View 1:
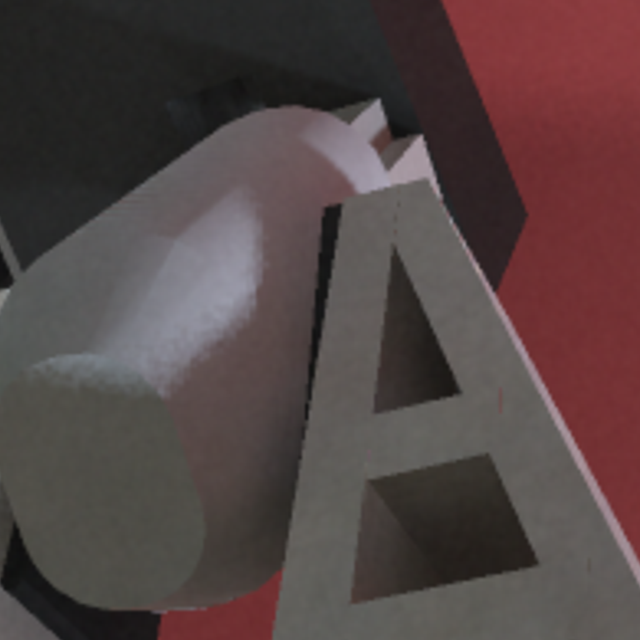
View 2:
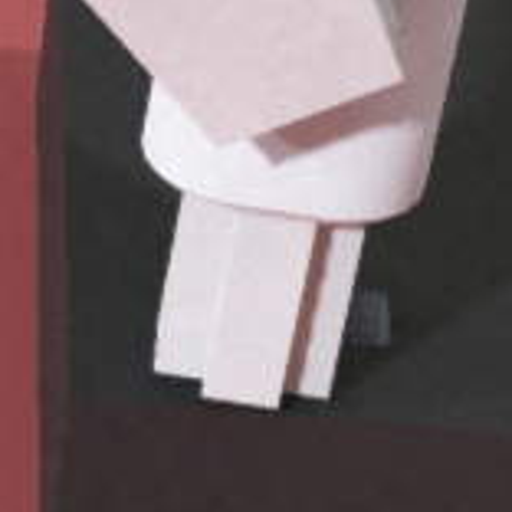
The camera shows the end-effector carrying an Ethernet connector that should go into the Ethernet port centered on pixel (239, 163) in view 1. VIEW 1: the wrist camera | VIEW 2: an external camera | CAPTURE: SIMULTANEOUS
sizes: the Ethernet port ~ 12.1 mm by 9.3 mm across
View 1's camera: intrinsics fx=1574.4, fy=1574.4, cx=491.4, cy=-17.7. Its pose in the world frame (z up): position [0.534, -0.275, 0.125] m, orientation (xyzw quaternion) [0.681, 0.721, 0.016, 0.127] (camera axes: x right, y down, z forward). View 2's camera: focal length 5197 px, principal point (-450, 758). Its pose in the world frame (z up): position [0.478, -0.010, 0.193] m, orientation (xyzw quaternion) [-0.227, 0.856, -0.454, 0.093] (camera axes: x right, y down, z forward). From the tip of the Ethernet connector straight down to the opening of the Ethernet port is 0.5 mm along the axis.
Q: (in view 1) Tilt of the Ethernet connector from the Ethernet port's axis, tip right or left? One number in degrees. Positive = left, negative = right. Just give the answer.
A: 0.4
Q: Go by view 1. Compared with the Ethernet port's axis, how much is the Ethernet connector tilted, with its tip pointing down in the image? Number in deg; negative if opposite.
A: 3.3
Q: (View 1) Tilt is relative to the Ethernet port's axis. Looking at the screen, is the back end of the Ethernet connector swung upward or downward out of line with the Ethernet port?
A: upward
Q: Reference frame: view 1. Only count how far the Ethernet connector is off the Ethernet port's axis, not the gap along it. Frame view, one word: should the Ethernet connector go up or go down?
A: up
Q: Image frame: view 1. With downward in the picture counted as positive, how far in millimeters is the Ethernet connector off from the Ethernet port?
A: +0.9 mm
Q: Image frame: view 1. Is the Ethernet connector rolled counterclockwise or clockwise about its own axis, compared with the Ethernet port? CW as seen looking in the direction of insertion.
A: clockwise
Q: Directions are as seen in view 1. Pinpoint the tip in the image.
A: (361, 184)
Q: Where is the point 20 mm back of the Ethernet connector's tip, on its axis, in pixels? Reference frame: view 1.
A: (283, 272)
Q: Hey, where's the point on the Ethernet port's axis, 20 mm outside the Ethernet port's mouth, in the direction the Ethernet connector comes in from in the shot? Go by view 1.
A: (136, 263)
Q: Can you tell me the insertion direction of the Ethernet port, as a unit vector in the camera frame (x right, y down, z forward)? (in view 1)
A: [0.16, -0.20, 0.97]
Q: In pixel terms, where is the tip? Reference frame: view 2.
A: (241, 362)
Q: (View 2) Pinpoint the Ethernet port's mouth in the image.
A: (299, 312)
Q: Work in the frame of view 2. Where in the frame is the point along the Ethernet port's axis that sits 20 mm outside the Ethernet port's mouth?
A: (339, 49)
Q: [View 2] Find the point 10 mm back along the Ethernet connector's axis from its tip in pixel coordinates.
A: (268, 233)
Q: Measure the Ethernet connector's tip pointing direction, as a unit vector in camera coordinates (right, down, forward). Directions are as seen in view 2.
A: [-0.10, 0.80, 0.59]
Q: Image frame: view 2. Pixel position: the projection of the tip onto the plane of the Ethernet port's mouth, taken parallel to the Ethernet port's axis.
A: (240, 368)
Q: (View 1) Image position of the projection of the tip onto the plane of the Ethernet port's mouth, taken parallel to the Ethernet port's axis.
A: (363, 182)
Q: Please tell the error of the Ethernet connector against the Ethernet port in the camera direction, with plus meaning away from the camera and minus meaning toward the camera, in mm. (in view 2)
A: -8.7 mm
